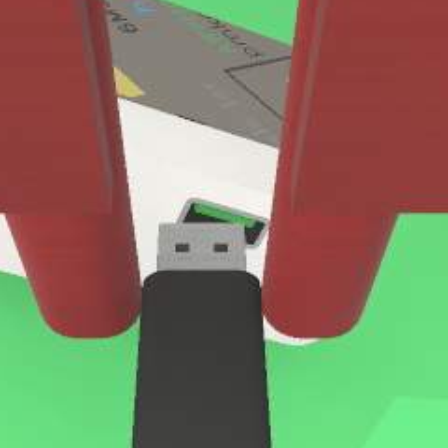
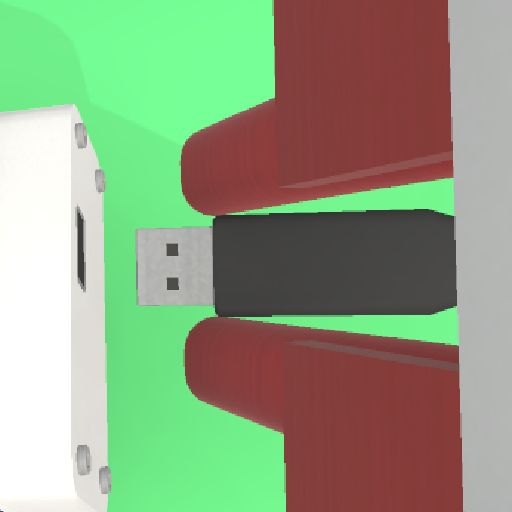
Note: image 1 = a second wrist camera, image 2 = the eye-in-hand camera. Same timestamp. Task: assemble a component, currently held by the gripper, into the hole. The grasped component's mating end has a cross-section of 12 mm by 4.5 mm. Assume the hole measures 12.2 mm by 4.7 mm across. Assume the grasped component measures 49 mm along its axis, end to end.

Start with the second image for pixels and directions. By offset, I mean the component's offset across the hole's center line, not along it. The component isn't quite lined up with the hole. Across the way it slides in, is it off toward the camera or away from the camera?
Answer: toward
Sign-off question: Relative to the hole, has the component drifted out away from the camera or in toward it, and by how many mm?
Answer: In toward the camera, 6.3 mm
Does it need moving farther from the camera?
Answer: Yes.
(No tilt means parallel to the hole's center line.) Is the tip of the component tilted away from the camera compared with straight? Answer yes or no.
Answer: yes
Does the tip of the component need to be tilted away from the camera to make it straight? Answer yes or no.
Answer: no
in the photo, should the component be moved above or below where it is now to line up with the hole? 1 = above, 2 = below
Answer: 1
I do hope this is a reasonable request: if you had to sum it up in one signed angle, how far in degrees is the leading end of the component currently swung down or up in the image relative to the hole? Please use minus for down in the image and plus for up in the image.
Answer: +4°
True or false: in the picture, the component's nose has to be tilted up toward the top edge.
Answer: False
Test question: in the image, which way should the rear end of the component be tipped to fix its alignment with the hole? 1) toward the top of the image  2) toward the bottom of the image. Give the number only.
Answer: 1
